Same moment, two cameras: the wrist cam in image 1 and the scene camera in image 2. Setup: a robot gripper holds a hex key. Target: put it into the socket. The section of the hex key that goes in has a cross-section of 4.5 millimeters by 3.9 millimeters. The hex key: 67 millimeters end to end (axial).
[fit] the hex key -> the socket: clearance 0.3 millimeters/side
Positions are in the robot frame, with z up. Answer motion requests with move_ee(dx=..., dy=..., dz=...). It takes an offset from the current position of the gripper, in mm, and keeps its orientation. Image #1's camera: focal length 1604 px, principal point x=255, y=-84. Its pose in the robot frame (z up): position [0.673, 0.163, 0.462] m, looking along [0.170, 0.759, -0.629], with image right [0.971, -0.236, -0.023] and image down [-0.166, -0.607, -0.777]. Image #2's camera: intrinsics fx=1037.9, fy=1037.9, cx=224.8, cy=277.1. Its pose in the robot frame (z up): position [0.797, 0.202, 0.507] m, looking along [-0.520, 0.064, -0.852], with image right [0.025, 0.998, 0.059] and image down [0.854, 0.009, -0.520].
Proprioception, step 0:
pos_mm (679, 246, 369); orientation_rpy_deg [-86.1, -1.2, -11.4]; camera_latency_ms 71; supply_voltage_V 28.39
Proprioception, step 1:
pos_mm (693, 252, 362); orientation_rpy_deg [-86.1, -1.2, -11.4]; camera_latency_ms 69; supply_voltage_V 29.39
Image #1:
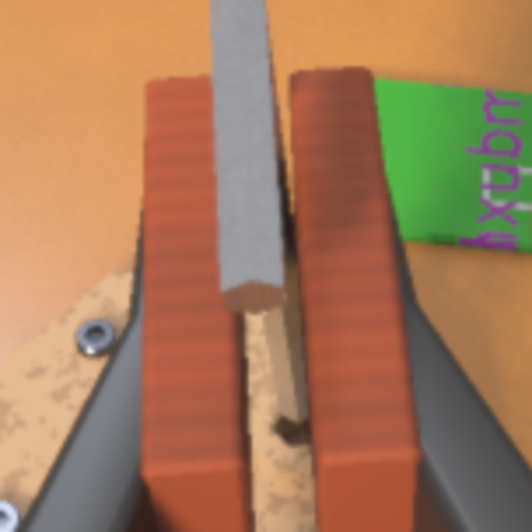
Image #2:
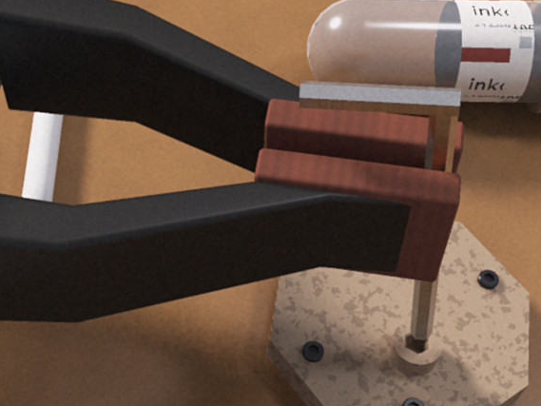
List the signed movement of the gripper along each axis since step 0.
(14, 6, -7)
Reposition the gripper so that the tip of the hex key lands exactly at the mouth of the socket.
move_ee(dx=0, dy=0, dz=-4)
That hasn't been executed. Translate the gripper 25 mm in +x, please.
move_ee(dx=25, dy=0, dz=0)
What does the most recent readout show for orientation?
[-86.1, -1.2, -11.4]
